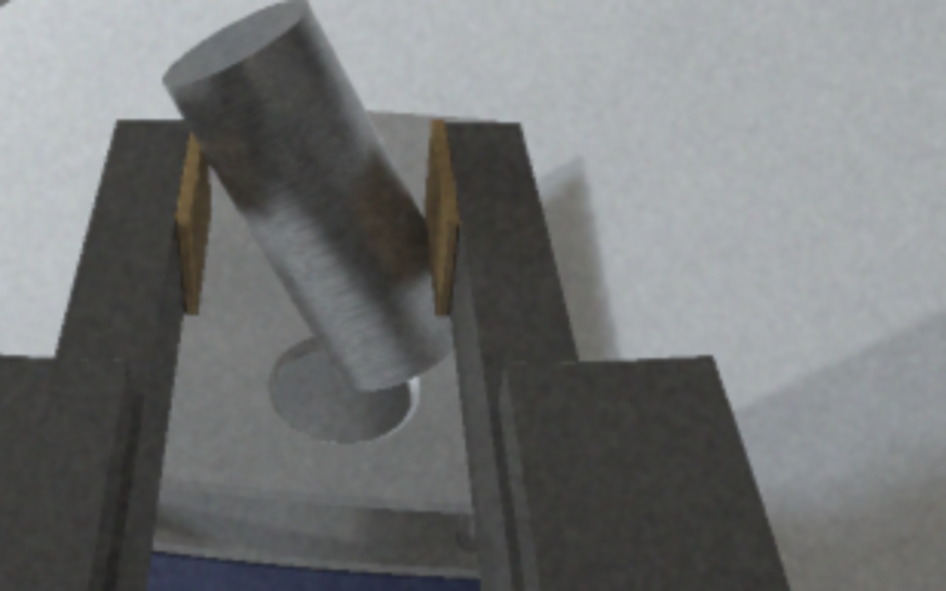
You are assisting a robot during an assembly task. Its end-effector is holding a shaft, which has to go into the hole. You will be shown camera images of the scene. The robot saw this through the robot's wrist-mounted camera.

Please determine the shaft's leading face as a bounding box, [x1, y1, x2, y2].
[336, 291, 471, 390]

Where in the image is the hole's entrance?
(344, 386)

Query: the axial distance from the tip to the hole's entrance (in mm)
19.3 mm

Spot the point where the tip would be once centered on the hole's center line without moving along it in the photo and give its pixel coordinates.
(352, 292)

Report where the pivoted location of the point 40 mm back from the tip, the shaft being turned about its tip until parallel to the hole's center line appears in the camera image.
(433, 82)

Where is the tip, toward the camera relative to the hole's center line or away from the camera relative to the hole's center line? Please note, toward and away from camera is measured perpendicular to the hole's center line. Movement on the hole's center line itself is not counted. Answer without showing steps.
Toward

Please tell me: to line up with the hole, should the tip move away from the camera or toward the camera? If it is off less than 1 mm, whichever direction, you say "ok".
Away

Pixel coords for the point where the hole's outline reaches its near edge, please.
(337, 439)

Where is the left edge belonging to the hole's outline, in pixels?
(275, 379)

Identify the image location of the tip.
(403, 339)

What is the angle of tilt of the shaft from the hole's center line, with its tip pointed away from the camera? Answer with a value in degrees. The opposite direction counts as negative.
-10

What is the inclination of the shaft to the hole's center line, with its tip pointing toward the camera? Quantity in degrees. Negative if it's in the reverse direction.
10
